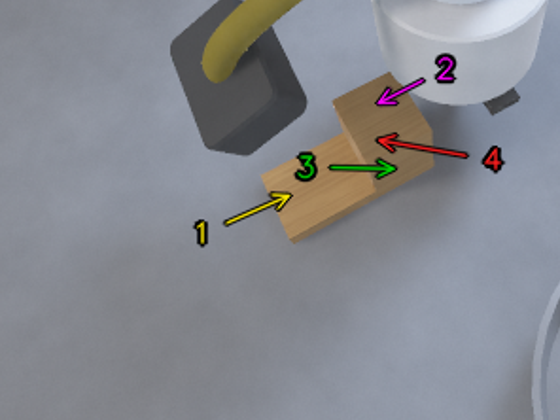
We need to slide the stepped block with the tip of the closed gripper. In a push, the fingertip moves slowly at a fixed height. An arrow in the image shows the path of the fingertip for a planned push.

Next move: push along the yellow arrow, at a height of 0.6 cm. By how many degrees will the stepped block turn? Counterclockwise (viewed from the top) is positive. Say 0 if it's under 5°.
0
